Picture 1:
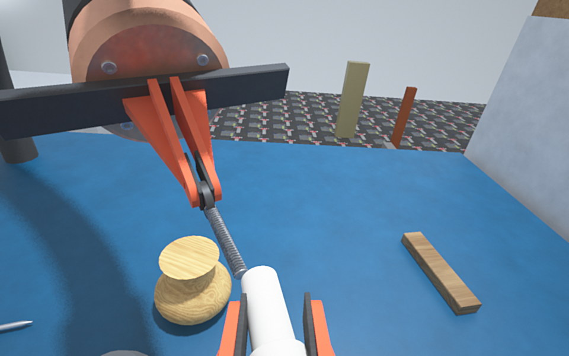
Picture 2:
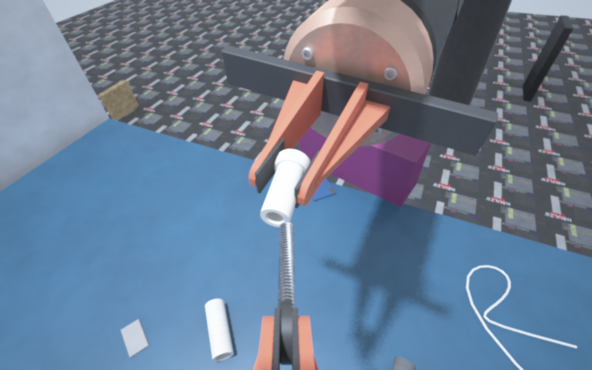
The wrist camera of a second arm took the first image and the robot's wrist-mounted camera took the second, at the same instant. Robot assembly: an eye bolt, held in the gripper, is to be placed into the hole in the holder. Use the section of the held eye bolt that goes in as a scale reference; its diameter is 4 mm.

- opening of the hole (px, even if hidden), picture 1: [259, 279]
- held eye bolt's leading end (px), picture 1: [241, 275]
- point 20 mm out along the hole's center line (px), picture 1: [248, 228]
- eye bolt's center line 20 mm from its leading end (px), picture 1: [216, 221]
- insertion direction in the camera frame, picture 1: [0.24, 0.50, -0.83]
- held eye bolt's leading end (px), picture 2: [286, 225]
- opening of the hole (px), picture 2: [274, 218]
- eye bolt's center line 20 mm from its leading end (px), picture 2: [286, 288]
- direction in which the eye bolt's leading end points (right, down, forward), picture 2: [-0.02, -0.66, 0.75]
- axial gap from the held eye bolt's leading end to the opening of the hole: 2.0 mm
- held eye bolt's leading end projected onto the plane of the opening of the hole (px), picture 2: [288, 220]
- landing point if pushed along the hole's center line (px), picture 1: [242, 281]

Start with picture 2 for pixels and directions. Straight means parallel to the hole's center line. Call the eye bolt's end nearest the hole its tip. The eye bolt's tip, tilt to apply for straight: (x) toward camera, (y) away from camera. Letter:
x

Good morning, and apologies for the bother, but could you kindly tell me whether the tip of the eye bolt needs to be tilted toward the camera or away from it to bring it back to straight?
Toward

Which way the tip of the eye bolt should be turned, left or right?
It should be turned to the right.

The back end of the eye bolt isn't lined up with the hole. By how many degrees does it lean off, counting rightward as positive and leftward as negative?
+12°

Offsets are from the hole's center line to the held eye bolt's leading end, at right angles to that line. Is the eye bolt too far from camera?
No
